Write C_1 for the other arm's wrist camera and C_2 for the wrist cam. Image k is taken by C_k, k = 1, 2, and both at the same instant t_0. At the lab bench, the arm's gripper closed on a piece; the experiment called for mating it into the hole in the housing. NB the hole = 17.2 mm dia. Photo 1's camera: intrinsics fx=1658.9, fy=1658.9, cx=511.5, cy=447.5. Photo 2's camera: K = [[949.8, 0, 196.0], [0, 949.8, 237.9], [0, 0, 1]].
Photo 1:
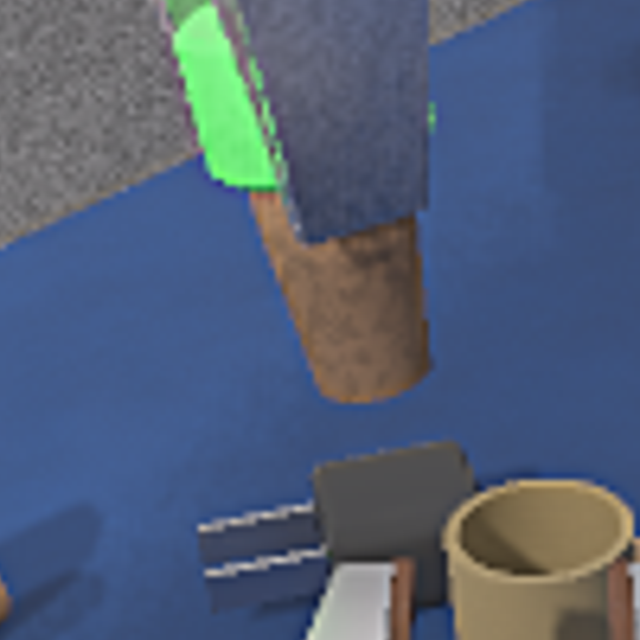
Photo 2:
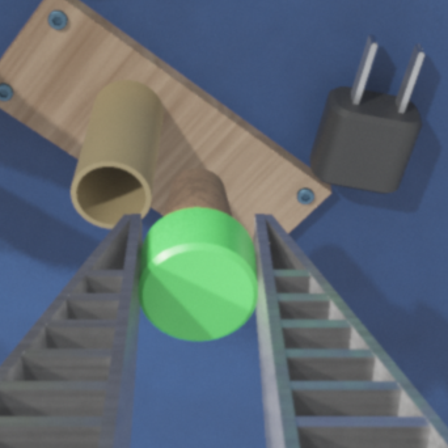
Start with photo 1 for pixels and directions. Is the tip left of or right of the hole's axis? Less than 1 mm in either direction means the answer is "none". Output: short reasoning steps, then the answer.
Tip at (374, 374), hole at (539, 528)
Gap along the axis ≈ 11.1 mm
Pushed straight in, it lands at (386, 460)
Its miss has a component of 144.5 px left
Scale that way ≈ 9.18 px/mm
Offset = 144.5 / 9.18 = 15.7 mm
Answer: left

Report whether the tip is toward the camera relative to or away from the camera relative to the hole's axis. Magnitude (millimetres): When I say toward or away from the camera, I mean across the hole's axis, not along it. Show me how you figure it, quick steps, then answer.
Photo 1: tip at (374, 374), hole at (539, 528)
Photo 2: tip at (197, 192), hole at (111, 196)
Let g be the gap along the axis, d the offset away from photo 1's camera, and s the offset to the right in photo 1
s ≈ -15.7 mm
In photo 1 it looks 18.4 mm out along the axis: 0.84 g + 0.55 d + 0.03 s = 18.4
In photo 2 it looks 19.3 mm across the axis (right is positive): 0.99 d - 0.12 s = 19.3
Solving: g = 10.9 mm, d = 17.6 mm
Answer: away, 17.6 mm
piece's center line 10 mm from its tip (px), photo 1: (355, 292)
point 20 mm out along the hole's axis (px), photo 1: (525, 359)
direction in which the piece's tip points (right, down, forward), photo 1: [0.16, 0.85, 0.49]
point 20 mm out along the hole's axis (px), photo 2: (101, 244)
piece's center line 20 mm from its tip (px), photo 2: (197, 238)
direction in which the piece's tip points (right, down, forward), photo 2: [0.00, -0.53, 0.85]
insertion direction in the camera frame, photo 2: [0.04, -0.59, 0.81]
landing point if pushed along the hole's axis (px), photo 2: (199, 167)
